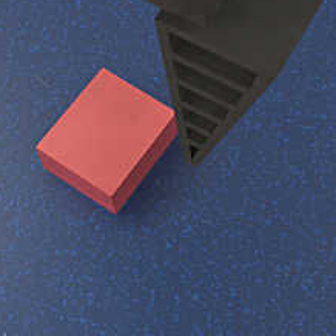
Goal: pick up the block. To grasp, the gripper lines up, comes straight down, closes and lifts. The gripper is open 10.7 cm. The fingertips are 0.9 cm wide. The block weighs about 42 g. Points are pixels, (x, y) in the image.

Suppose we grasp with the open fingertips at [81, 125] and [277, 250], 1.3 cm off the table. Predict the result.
A finger hits the block on the way in.
